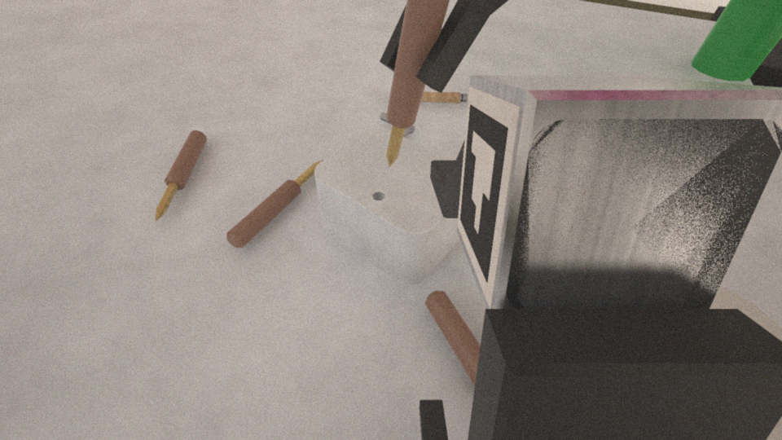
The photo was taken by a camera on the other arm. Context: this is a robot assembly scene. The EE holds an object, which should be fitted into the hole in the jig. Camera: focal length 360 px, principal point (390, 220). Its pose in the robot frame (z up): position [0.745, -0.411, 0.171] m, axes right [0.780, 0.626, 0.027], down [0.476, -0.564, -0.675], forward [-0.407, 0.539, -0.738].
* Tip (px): (389, 166)
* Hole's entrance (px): (378, 195)
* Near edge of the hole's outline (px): (378, 199)
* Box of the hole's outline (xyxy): [372, 190, 385, 199]
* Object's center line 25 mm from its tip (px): (397, 131)
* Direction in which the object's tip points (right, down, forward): [-0.14, 0.47, 0.87]
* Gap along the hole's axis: 13.3 mm
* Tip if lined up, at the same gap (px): (378, 175)
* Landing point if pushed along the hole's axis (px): (389, 186)
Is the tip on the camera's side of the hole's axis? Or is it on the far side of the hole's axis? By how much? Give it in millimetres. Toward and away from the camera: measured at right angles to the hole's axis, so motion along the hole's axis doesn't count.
7.0 mm to the far side
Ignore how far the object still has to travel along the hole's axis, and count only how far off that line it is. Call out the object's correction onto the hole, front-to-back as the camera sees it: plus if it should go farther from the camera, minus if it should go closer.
-7.0 mm
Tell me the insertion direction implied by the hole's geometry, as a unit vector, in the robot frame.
[0.00, 0.00, -1.00]
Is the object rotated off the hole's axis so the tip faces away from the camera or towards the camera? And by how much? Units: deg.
14.1° away
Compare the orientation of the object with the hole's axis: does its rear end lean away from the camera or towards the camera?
Towards
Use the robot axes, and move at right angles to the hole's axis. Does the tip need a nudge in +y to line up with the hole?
No
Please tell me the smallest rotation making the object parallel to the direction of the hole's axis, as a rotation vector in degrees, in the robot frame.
[-7, -14, 0]
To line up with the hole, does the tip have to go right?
No
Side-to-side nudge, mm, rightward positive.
-5.2 mm
